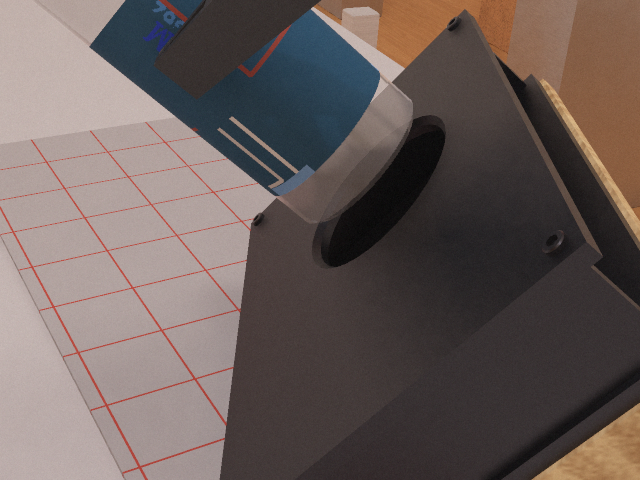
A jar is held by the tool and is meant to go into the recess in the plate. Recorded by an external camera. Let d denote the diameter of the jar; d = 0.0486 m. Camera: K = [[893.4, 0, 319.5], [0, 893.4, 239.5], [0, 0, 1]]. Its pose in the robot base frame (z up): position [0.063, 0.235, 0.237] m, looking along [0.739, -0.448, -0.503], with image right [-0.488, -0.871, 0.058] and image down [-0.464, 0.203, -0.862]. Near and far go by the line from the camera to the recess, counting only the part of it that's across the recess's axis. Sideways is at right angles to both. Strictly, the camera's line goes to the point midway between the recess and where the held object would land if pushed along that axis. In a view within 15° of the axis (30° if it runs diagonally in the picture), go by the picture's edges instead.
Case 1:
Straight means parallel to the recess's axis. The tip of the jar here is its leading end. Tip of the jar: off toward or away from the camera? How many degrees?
Toward, 2°

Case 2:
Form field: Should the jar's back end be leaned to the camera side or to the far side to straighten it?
The back end should be leaned 2° to the camera side.

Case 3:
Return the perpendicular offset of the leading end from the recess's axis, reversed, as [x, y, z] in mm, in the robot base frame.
[-7.8, 4.7, -0.5]

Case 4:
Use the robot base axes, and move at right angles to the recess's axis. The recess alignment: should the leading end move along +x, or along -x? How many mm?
-x, 7.8 mm

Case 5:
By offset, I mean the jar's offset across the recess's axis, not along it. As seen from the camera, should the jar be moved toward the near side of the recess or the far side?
near

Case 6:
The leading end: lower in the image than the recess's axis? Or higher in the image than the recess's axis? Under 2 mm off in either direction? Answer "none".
higher

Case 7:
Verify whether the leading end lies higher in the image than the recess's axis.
yes

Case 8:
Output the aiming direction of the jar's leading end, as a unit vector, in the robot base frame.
[-0.41, -0.67, -0.63]
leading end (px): [361, 163]
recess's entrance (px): [375, 190]
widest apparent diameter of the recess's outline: 178 px
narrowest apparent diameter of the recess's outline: 63 px
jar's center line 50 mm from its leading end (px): [235, 56]
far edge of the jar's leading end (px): [345, 151]
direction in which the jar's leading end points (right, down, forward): [0.74, 0.59, 0.31]
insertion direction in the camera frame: [0.74, 0.58, 0.34]
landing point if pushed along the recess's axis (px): [375, 175]
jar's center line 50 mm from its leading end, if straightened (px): [235, 57]
